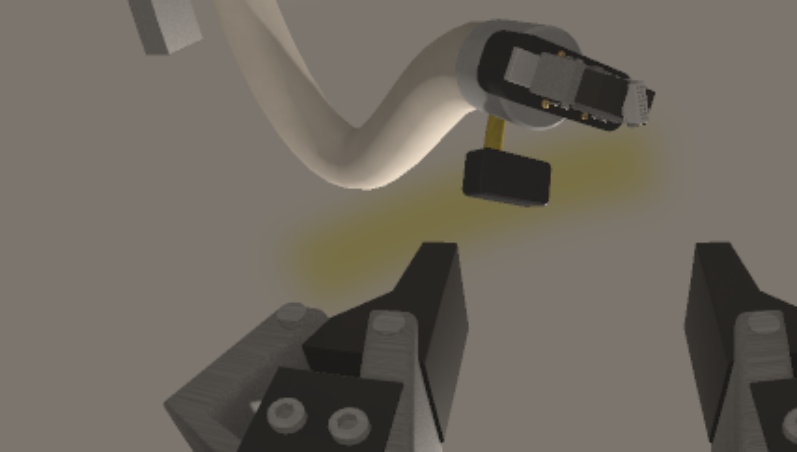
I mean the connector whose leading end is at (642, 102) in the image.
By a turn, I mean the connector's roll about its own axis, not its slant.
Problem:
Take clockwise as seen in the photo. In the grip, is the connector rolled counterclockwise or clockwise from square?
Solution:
counterclockwise
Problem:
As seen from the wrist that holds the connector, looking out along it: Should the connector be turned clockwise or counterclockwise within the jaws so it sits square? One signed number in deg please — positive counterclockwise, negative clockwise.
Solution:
29
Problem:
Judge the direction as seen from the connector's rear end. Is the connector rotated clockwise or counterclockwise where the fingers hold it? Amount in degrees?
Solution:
clockwise, 29 degrees
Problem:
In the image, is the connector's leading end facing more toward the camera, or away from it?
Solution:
toward
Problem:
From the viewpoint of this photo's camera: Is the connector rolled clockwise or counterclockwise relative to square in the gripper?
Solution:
counterclockwise
